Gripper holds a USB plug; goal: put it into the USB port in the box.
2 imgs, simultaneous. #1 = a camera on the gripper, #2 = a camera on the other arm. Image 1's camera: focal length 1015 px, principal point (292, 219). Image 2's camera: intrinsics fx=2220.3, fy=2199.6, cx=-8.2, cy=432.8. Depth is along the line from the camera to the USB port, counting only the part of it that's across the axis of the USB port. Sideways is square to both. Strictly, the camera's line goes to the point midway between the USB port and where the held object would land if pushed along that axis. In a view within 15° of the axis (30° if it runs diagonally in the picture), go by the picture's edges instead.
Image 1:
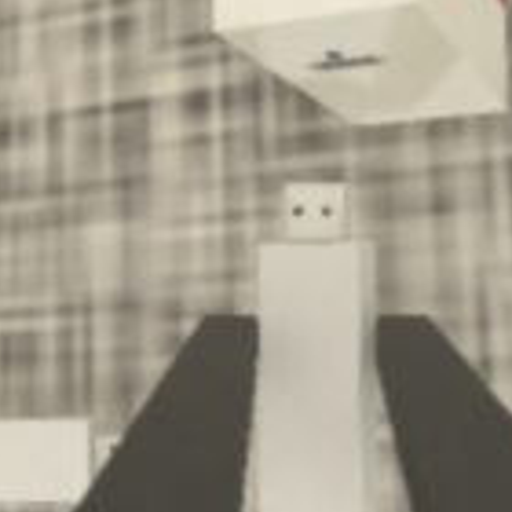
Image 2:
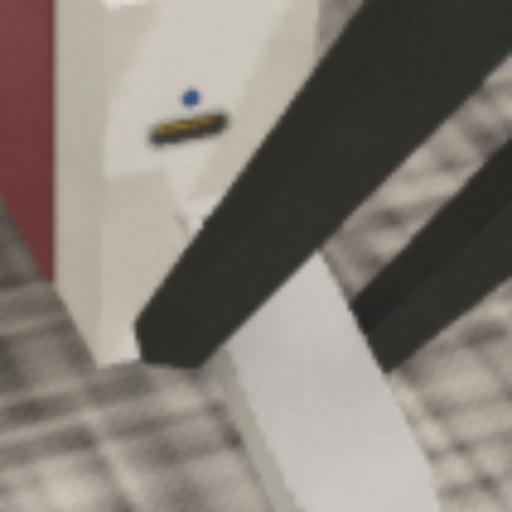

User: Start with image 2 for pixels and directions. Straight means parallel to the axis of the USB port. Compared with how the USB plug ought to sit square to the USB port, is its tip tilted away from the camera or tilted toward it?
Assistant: Toward it
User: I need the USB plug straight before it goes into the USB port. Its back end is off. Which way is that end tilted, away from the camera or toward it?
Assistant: Away from the camera.
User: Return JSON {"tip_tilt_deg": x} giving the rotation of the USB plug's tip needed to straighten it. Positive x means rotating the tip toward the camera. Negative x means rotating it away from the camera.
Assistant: {"tip_tilt_deg": -4.2}
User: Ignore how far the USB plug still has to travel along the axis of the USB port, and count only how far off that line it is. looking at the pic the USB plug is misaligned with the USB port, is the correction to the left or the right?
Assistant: to the right
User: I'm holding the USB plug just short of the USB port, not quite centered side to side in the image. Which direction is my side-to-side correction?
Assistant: Rightward.
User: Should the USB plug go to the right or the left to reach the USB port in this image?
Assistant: The right
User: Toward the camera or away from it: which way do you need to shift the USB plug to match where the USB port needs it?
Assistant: Away
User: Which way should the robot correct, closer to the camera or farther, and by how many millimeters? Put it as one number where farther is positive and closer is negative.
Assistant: +3.4 mm
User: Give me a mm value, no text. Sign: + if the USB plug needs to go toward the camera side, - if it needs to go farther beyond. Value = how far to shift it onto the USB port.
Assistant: -3.4
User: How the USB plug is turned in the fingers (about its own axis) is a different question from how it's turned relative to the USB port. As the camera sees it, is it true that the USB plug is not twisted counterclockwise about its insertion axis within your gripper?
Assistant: No
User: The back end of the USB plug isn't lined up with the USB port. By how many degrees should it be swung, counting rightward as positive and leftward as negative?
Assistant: +5.2°
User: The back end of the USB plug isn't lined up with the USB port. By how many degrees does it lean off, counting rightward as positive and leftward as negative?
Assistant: -5.2°
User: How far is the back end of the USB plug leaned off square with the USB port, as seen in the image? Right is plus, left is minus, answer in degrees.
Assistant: -5.2°
